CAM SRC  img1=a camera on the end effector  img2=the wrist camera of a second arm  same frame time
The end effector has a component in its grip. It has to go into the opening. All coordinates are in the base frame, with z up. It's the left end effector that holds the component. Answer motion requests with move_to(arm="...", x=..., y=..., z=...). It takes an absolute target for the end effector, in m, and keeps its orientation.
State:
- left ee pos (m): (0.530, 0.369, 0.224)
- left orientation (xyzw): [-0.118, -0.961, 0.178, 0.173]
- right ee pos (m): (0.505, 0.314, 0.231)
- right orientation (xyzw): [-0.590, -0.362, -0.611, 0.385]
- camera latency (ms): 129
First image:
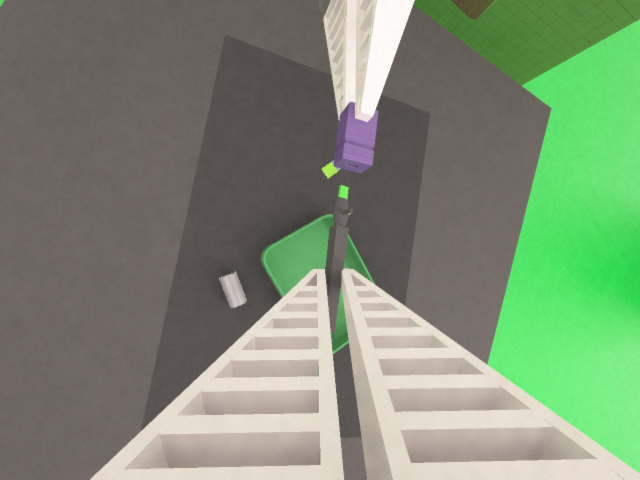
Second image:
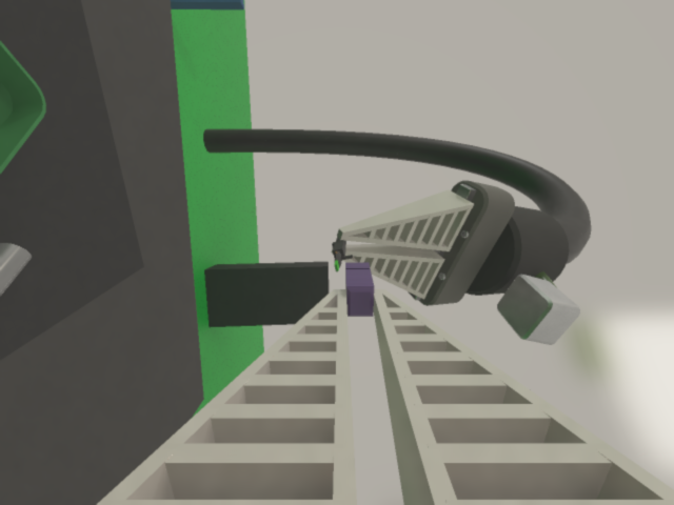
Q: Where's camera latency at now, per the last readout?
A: 129 ms
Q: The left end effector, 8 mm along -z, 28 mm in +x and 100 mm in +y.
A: move_to(arm="left", x=0.558, y=0.469, z=0.216)
